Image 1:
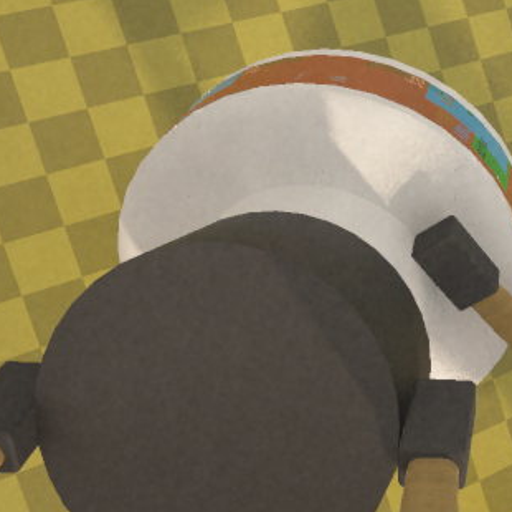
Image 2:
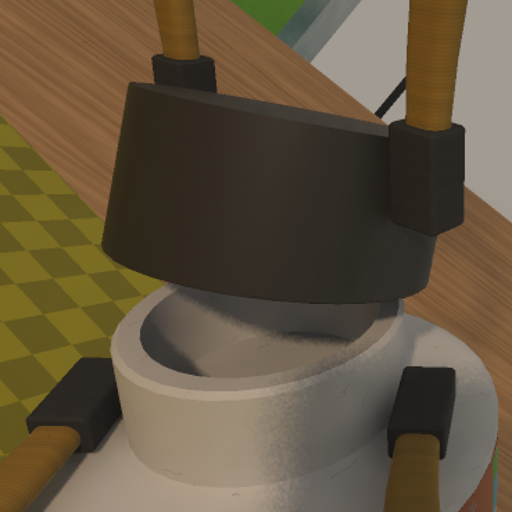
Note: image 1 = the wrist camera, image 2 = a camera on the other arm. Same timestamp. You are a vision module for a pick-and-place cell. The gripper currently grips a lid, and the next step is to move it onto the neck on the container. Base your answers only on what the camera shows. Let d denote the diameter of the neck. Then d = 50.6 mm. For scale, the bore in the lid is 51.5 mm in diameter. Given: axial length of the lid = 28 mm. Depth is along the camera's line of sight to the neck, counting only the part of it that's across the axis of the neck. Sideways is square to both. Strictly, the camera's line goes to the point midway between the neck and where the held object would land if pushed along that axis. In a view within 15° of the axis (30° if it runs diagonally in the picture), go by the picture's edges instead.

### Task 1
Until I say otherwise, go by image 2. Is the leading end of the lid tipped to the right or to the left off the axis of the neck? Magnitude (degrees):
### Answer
15° left
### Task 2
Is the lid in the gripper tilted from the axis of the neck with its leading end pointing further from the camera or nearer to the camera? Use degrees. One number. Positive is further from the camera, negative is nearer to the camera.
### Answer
-13
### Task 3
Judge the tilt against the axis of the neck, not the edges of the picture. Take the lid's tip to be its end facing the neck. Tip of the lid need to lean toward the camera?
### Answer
No
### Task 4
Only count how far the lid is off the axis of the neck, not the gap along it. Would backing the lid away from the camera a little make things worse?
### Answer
Yes
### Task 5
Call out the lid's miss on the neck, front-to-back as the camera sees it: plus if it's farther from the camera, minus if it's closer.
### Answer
+1.7 mm
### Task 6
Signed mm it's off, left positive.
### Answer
-2.8 mm
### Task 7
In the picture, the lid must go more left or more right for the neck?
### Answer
More left
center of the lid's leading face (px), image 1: [279, 361]
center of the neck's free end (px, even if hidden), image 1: [294, 344]
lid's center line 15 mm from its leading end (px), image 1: [248, 391]
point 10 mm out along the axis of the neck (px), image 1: [279, 377]
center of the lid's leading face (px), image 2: [277, 260]
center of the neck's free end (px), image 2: [266, 311]
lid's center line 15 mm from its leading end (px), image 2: [291, 181]
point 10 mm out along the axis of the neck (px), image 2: [261, 264]
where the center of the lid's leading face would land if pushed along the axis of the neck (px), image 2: [281, 304]
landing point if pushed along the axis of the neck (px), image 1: [293, 330]
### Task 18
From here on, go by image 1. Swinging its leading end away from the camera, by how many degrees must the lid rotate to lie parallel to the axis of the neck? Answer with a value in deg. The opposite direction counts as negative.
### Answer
-17
